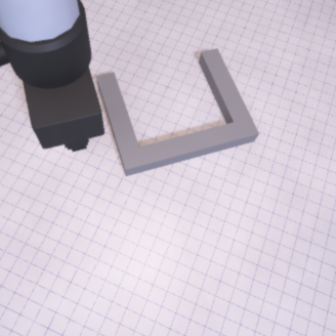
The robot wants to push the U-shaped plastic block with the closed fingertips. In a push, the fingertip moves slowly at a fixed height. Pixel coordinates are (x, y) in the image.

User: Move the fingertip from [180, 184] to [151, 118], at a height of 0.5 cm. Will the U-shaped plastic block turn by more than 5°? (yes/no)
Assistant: yes

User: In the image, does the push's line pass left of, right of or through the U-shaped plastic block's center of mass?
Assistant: Left of it
